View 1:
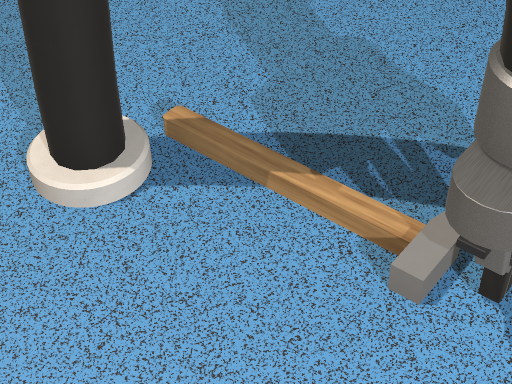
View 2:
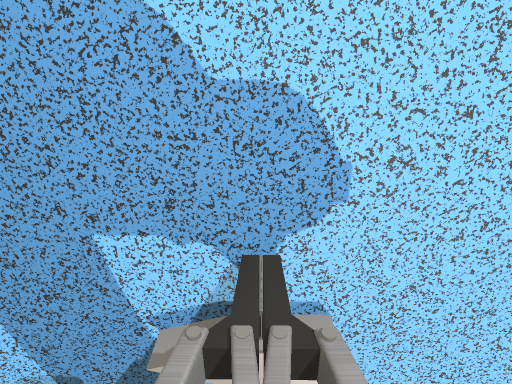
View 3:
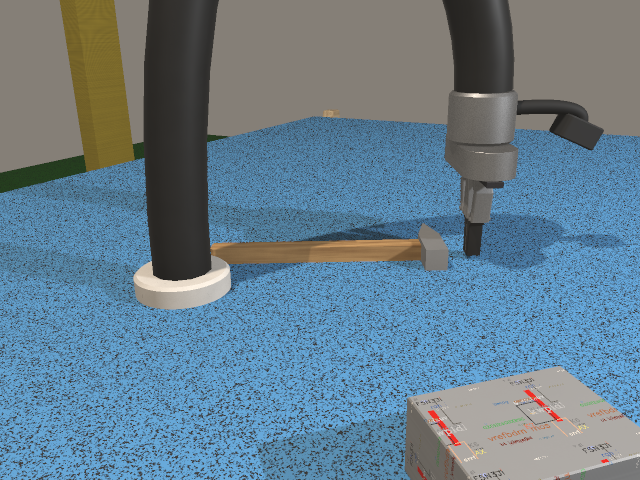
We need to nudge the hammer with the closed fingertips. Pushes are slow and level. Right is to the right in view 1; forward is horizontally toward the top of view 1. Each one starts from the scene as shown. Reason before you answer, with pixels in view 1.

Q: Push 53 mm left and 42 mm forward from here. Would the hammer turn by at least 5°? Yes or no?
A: Center of mass: (409, 239)
Path: (494, 290) to (399, 241)
Looking along the push, its line passes 1 mm left of the center of mass.
That leaves almost no lever to turn it.
Answer: No

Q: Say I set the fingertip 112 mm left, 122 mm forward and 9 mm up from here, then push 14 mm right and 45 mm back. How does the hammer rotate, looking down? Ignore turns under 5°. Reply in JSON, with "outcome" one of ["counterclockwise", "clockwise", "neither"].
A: Center of mass: (409, 239)
Path: (305, 155) to (328, 197)
Looking along the push, its line passes 37 mm right of the center of mass.
Pushing on the right turns it counterclockwise.
Answer: {"outcome": "counterclockwise"}
